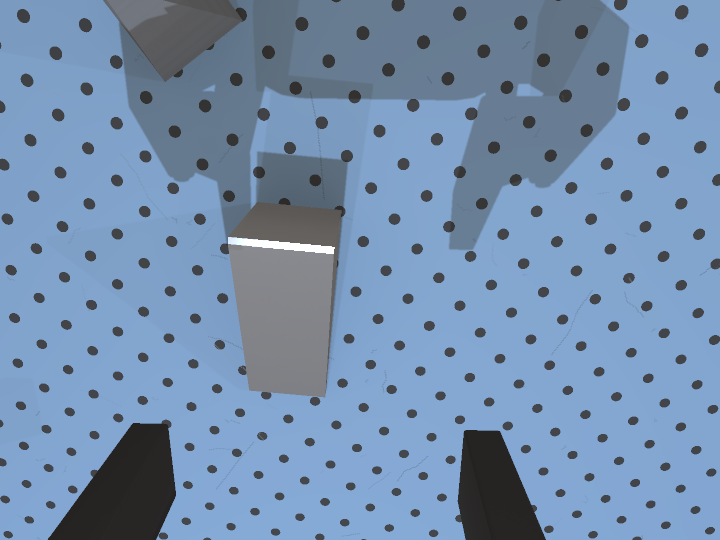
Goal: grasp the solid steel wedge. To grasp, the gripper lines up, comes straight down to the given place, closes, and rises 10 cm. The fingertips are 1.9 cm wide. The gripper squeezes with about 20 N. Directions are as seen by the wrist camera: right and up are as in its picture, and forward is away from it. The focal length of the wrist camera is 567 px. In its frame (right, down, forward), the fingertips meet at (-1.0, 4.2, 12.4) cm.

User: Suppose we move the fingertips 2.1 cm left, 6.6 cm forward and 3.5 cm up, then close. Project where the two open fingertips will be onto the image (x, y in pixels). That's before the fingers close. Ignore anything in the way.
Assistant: (174, 291) and (362, 295)

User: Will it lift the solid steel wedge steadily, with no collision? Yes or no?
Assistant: Yes

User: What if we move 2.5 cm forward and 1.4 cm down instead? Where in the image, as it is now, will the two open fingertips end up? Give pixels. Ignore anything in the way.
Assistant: (203, 482) and (443, 487)

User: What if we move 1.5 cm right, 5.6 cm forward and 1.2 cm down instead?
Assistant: (276, 439) and (475, 443)

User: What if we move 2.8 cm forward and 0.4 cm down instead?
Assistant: (207, 441) and (441, 446)

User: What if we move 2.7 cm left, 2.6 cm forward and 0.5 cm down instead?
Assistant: (104, 445) and (341, 450)

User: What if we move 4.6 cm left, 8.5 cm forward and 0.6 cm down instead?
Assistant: (125, 398) and (295, 401)

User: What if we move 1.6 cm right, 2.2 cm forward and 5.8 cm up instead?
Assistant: (262, 206) and (507, 210)
